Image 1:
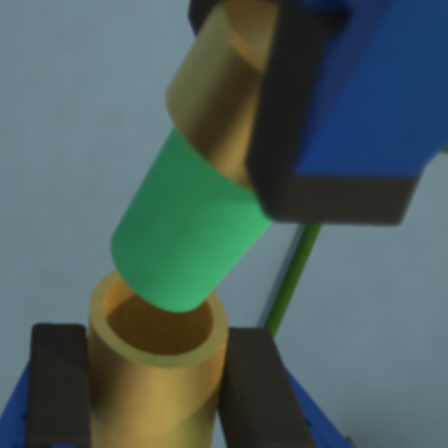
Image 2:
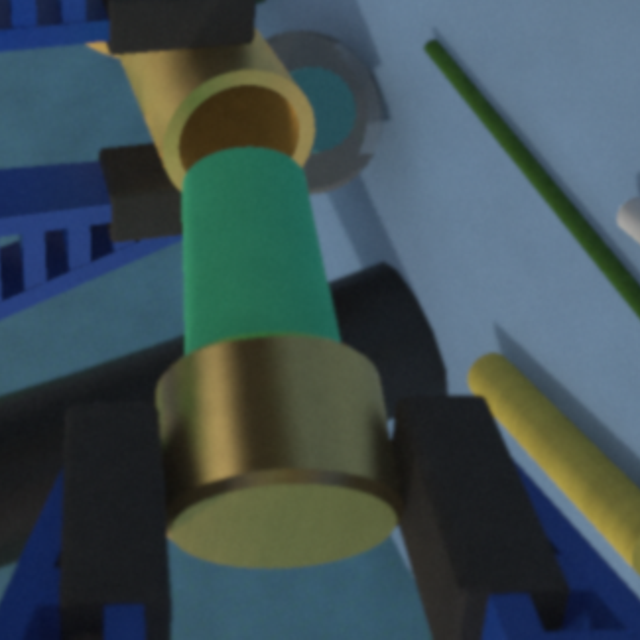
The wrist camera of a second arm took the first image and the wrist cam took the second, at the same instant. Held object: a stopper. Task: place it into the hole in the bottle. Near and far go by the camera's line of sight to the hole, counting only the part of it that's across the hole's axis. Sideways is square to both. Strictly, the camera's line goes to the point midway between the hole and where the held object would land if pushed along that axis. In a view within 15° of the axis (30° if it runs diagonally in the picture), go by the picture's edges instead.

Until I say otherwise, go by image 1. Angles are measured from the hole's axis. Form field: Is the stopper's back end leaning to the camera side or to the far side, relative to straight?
The back end leans 6° to the camera side.

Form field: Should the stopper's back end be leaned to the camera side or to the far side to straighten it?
The back end should be leaned 6° to the far side.

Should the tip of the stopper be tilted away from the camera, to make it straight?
No

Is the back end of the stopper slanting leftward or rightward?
It slants rightward.

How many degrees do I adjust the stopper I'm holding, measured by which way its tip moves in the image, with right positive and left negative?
22°

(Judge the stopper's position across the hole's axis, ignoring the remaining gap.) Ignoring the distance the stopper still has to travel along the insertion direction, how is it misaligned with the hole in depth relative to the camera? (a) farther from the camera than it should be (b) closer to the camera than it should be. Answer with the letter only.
b

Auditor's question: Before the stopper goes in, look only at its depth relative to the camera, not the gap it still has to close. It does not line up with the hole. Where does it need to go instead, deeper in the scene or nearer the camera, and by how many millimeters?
Deeper in the scene, 3.5 mm

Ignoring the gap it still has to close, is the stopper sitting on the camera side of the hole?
Yes
